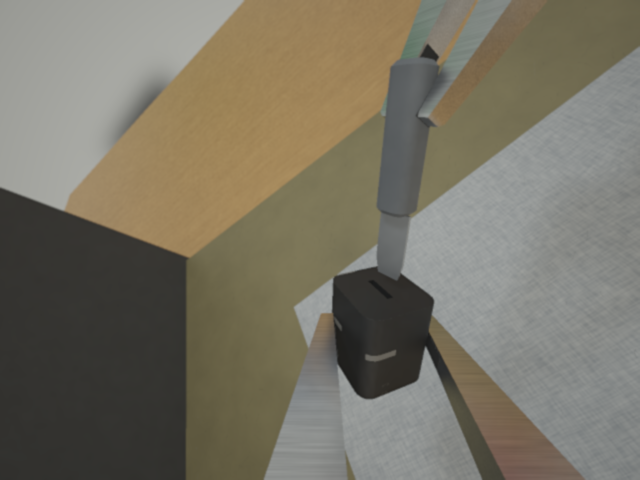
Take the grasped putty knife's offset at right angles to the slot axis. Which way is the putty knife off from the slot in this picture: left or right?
right
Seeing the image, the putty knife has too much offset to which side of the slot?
The right
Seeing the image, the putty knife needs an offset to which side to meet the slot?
The left
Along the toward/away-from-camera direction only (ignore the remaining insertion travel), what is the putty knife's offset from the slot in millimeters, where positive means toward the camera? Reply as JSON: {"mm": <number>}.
{"mm": -2.0}
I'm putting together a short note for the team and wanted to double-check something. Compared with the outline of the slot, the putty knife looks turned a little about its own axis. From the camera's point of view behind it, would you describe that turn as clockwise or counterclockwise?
Counterclockwise
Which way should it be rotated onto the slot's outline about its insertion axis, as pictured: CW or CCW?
CW
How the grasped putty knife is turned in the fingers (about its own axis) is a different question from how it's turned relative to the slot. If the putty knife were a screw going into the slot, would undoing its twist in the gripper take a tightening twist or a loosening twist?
It would take a tightening twist of 17 degrees.
